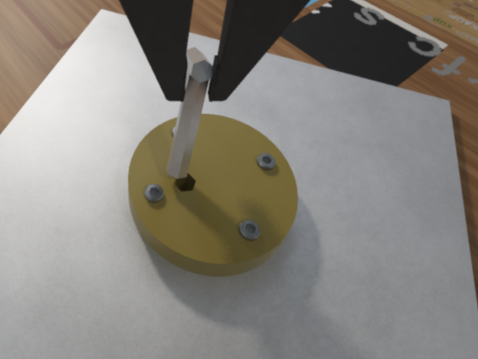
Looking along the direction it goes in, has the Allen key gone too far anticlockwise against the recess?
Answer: Yes
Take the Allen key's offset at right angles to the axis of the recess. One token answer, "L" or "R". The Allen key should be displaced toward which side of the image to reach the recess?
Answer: R
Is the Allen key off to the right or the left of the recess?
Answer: It's off to the left.
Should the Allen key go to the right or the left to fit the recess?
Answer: It should go to the right.
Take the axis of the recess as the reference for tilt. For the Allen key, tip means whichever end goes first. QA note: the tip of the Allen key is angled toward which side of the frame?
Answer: Left
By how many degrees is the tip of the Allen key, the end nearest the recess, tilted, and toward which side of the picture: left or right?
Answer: 4° to the left
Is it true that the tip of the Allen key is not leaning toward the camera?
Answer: No
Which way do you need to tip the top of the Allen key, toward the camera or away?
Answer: toward
